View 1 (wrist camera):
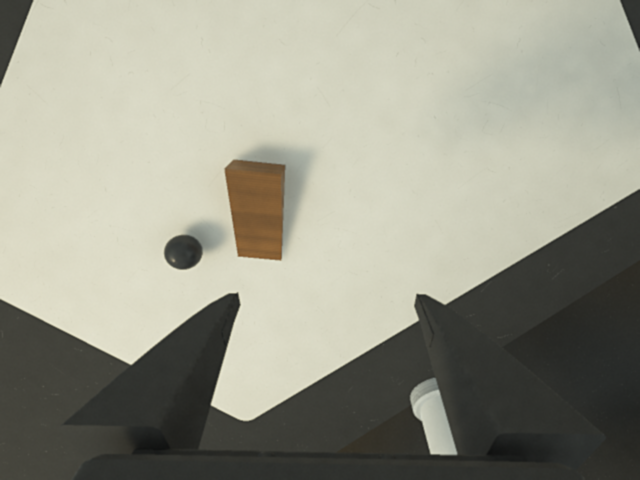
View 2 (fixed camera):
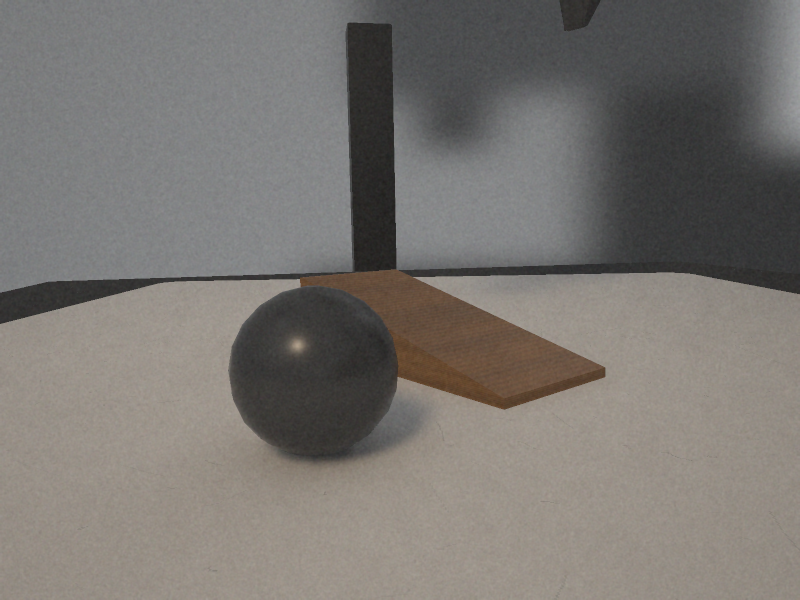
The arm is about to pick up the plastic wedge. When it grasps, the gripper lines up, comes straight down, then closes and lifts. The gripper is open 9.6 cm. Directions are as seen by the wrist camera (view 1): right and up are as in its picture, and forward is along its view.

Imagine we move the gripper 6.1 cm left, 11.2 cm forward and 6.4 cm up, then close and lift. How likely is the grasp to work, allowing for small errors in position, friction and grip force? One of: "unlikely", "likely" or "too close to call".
likely

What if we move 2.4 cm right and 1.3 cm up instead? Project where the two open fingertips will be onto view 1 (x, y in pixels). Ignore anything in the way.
(283, 274) and (459, 275)

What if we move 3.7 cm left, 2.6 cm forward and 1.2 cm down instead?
(192, 309) and (342, 310)

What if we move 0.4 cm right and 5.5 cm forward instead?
(265, 283) and (395, 284)

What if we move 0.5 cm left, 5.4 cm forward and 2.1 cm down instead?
(253, 312) and (384, 313)
